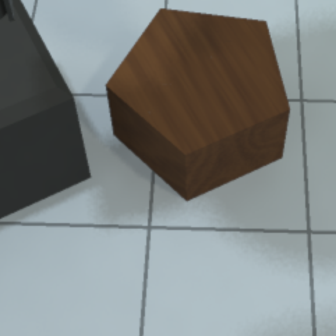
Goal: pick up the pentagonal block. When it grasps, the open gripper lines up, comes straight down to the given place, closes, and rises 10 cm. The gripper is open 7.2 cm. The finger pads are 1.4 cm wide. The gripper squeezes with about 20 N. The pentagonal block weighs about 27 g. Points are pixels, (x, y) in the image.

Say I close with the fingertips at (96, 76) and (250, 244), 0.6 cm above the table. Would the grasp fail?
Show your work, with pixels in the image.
Way in: clear.
The fingers overlap it by 2.0 cm from their tips.
Width at the pads: 3.8 cm
Once gripped, the pads press on it about 20° from head-on.
Weight: about 27 g
Center of mass: (201, 99), 1.8 cm horizontally from the middle of where it's gripped
The pads can hold that.
Answer: No
